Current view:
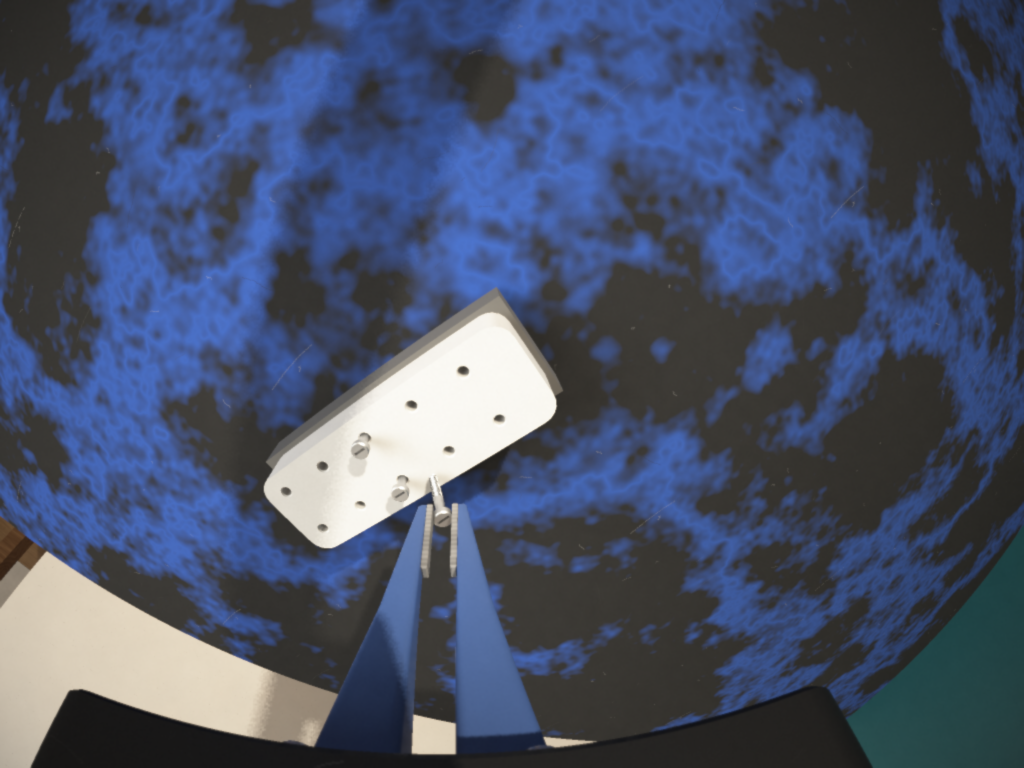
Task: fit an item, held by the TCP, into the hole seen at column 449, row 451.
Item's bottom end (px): [433, 478]
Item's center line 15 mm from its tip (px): [440, 506]
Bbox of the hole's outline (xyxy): [443, 446, 454, 456]
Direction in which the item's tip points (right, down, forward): [-0.26, -0.39, 0.88]
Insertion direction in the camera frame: [-0.07, -0.40, 0.92]
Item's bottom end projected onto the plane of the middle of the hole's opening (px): [433, 475]
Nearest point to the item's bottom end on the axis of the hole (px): [449, 453]
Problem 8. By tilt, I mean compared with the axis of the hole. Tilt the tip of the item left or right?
Right
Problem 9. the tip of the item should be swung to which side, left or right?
right
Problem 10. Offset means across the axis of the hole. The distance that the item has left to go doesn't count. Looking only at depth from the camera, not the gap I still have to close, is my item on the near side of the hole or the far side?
It's on the far side.
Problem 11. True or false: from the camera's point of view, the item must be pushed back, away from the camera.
False
